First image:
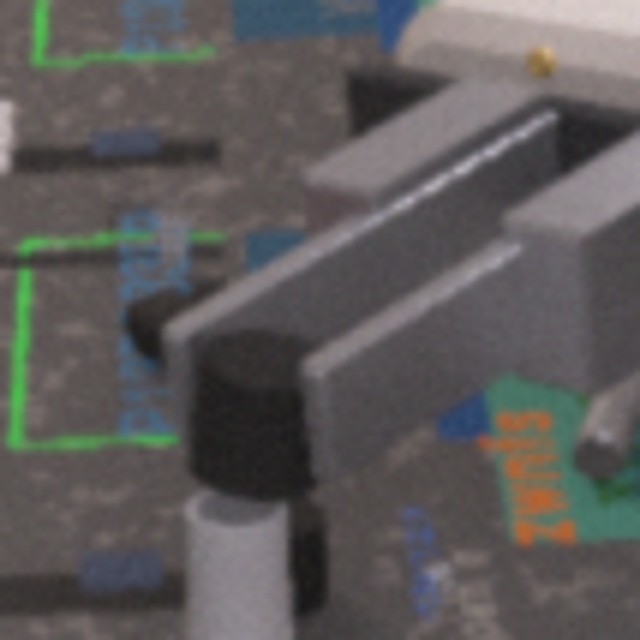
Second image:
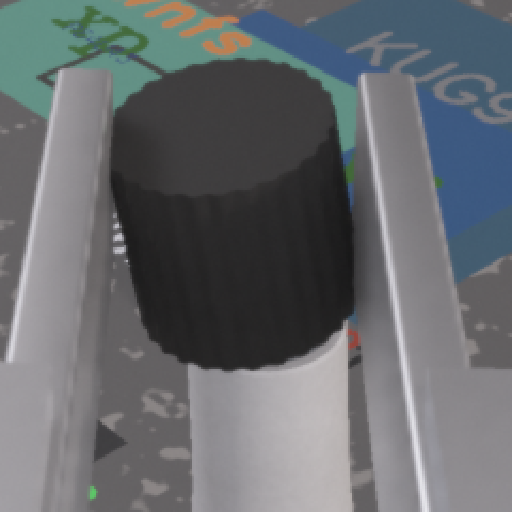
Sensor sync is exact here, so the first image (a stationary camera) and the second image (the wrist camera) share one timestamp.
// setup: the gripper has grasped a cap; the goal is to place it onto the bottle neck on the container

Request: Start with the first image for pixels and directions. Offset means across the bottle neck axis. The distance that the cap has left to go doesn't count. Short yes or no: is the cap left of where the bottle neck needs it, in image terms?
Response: No
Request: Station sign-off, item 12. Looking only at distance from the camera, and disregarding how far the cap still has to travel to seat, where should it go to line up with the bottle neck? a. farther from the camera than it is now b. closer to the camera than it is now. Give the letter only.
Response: b
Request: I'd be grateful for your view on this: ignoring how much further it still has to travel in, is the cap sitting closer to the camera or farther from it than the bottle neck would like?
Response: farther
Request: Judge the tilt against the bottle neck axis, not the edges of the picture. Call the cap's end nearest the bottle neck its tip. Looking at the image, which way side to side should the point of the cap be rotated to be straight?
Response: Right
